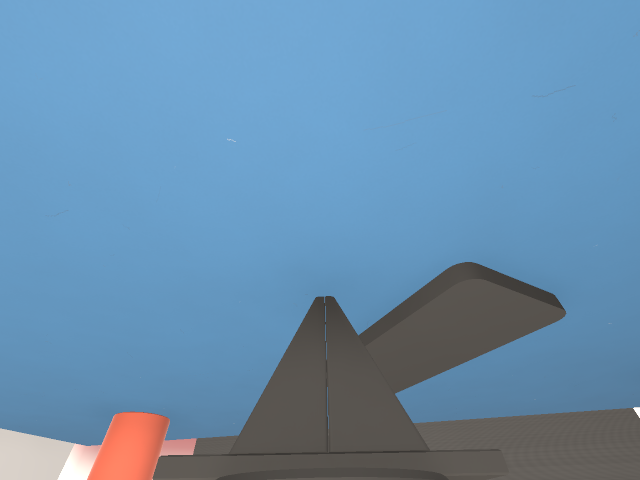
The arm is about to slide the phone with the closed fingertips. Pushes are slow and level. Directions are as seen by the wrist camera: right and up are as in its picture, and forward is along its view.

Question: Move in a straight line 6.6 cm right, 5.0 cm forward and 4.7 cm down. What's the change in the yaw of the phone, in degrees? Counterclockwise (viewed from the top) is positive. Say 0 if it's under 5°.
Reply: 0
